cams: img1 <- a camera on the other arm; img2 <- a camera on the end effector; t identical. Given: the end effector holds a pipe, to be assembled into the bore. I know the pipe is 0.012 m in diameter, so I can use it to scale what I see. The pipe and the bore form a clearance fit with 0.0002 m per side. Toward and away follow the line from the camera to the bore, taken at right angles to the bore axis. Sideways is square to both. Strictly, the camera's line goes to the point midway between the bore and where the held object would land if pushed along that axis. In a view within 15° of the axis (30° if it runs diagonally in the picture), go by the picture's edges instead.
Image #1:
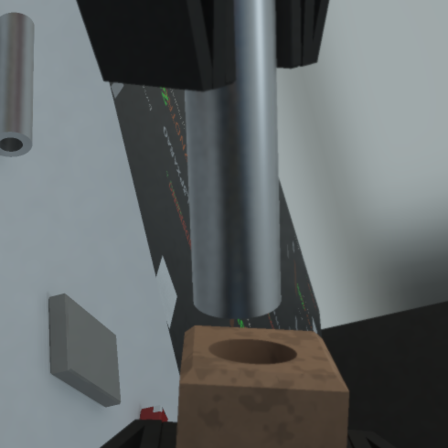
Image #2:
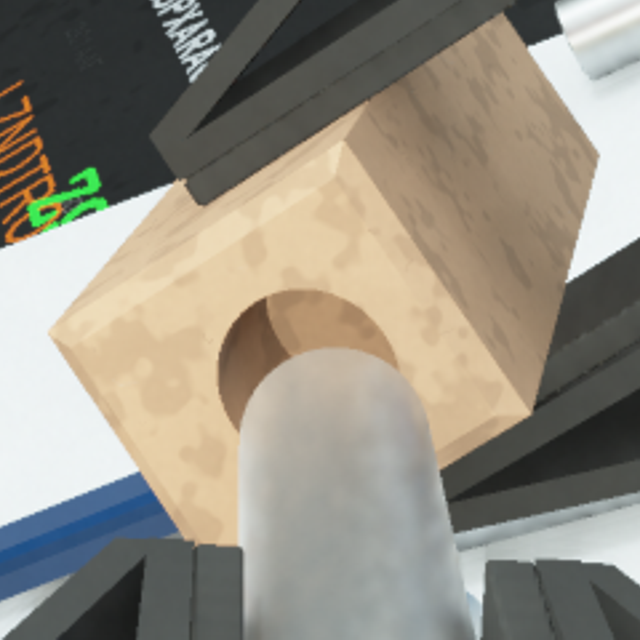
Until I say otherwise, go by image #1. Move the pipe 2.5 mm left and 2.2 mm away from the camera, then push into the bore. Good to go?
No. That move goes the wrong way. Swing the pipe's tail end 4° right and 12° away from the camera, pivoting on its tip. Shift the pipe 2.5 mm right and 2.2 mm away from the camera. Then slide it straight in.
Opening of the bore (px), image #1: (252, 351)
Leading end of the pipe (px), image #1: (237, 299)
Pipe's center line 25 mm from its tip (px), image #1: (231, 121)
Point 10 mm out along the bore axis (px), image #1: (256, 279)
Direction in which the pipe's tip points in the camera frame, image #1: [0.04, 0.98, 0.21]
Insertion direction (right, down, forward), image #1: [-0.05, 1.00, 0.01]
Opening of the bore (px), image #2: (308, 380)
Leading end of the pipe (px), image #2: (334, 442)
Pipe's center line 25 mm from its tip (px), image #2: (352, 607)
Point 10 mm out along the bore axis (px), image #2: (277, 439)
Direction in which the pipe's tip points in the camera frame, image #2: [-0.01, -0.03, 1.00]
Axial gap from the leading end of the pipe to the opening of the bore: 7.5 mm
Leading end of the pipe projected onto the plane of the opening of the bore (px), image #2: (355, 397)
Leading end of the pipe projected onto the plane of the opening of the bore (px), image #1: (234, 354)

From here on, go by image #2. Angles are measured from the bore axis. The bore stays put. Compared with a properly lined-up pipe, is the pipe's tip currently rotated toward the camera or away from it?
The tip is rotated 8° away from the camera.

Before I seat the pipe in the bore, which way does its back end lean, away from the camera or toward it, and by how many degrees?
Toward the camera, by 8 degrees.

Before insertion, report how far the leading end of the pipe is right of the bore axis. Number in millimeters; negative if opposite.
3.2

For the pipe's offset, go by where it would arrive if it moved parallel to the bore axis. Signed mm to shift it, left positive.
3.2 mm
